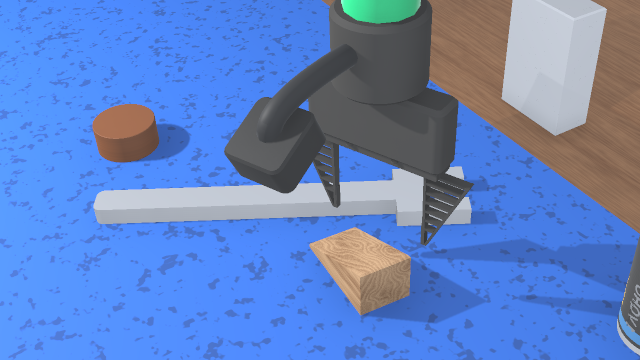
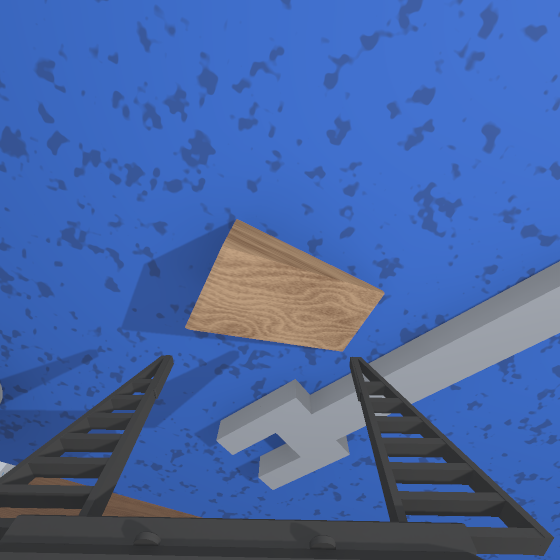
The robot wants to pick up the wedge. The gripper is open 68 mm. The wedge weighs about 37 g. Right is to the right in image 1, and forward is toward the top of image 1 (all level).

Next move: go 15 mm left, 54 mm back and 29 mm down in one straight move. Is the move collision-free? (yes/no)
yes
